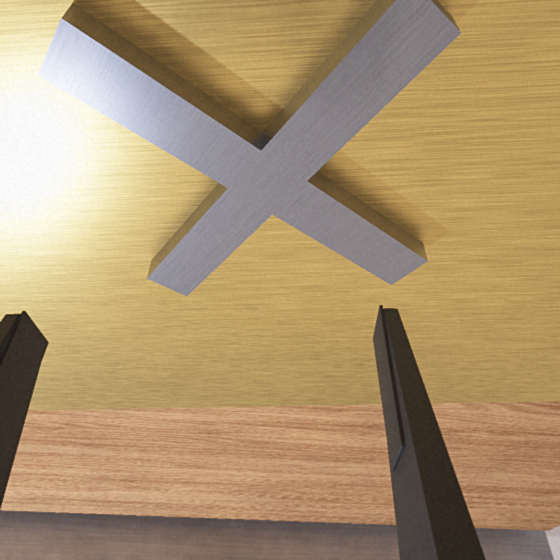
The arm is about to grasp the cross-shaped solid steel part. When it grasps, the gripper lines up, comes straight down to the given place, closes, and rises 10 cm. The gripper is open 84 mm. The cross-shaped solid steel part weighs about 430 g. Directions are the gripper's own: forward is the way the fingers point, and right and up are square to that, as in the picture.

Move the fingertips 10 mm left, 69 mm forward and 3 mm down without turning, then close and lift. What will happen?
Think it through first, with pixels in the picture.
Open fingertips: (79, 168) and (321, 162)
Their height above the table: 5 mm
Way in: a finger hits the cross-shaped solid steel part at (324, 163).
Answer: A finger hits the cross-shaped solid steel part on the way in.
